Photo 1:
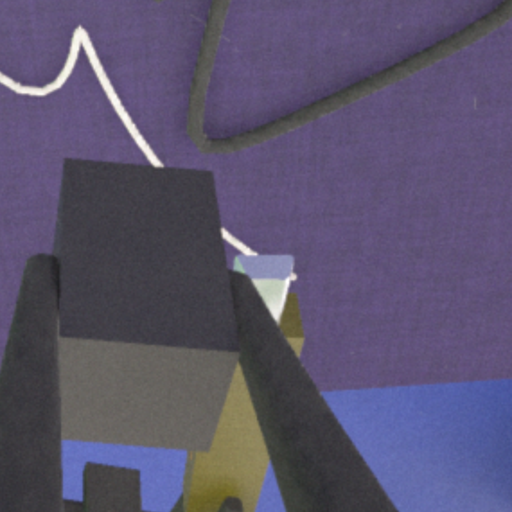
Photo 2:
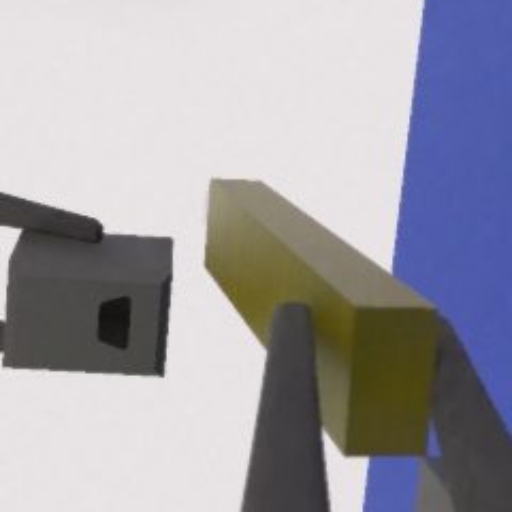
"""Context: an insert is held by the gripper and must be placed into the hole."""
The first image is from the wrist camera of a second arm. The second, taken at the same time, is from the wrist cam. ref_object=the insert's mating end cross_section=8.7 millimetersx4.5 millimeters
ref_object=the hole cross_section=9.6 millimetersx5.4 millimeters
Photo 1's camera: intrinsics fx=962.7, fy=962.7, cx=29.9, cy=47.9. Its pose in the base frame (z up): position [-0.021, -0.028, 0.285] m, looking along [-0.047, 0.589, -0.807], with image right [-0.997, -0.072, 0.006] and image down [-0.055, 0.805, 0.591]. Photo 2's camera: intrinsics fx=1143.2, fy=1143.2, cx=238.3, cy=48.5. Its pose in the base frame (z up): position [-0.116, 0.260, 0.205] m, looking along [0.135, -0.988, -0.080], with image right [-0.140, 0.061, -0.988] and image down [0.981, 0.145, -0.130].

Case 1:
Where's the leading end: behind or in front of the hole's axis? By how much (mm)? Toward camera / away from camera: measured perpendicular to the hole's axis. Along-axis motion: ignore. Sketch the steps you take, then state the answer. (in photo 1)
Photo 1: leading end at (266, 267), hole at (124, 325)
Photo 2: leading end at (216, 208), hole at (113, 322)
Let g be the gap along the axis, d the offset away from photo 1's camera, and s the offset to the right in photo 1
s ≈ 16.6 mm
In photo 1 it looks -12.9 mm out along the axis: 0.63 g - 0.77 d + 0.08 s = -12.9
In photo 2 it looks 14.1 mm across the axis (right is positive): 0.94 d - 0.34 s = 14.1
Solving: g = 3.1 mm, d = 21.0 mm
So: 21.0 mm behind

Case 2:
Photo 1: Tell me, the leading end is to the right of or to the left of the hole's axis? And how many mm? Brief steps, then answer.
Leading end at (266, 267), hole at (124, 325)
Gap along the axis ≈ 3.3 mm
Pushed straight in, it lands at (271, 251)
Its miss has a component of 123.5 px to the right
Scale that way ≈ 7.42 px/mm
Offset = 123.5 / 7.42 = 16.6 mm
So: 16.6 mm right

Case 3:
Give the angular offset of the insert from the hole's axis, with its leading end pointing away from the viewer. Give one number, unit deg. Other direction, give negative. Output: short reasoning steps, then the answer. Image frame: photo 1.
Leading end at (266, 267)
50 mm back along its center line: (233, 423)
If it were straight, that would be at (206, 457)
The difference has a component of 39.0 px away from the viewer
At about 4.82 px/mm, that's 39.0 / 4.82 = 8.1 mm
Its back end leans asin(8.1 / 50) = 9° that way, so its leading end points toward the viewer
So: -9

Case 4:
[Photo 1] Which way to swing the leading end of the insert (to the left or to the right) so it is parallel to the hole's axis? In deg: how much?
4° right
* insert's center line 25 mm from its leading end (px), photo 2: (248, 239)
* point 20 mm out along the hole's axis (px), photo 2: (106, 372)
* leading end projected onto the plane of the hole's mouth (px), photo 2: (216, 202)

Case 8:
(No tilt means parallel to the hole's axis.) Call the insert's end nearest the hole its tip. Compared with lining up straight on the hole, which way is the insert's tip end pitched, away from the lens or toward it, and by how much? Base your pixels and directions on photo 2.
Away from the lens, 6°
